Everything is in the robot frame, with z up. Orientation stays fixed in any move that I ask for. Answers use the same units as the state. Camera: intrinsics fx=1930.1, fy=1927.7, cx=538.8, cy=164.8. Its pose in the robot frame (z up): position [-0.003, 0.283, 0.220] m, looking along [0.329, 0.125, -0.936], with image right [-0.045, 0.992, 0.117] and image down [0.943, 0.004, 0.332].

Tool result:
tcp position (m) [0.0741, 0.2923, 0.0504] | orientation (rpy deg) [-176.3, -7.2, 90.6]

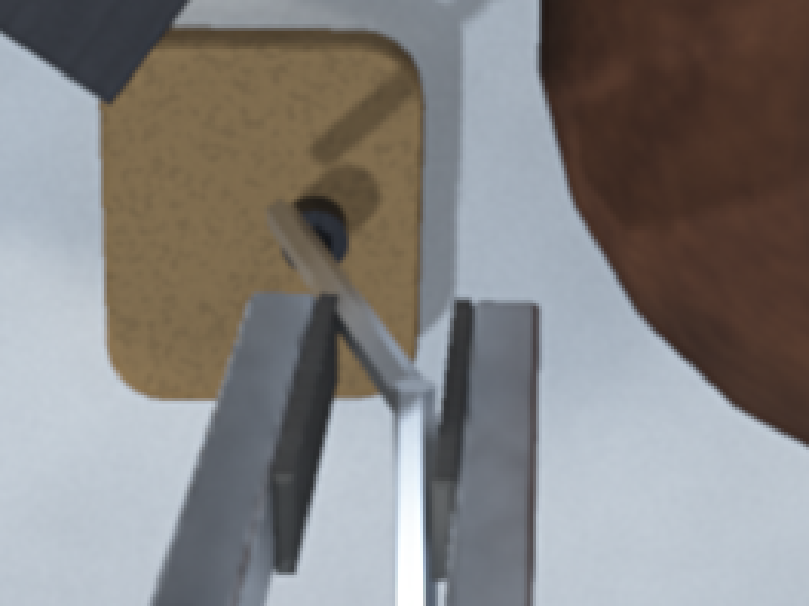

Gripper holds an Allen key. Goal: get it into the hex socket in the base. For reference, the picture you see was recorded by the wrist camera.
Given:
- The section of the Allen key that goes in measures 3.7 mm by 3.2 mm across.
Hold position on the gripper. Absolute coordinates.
[0.0741, 0.2923, 0.0504]
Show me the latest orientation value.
[-176.3, -7.2, 90.6]
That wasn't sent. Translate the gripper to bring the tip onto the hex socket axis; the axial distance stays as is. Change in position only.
[0.0041, 0.0040, 0.0000]
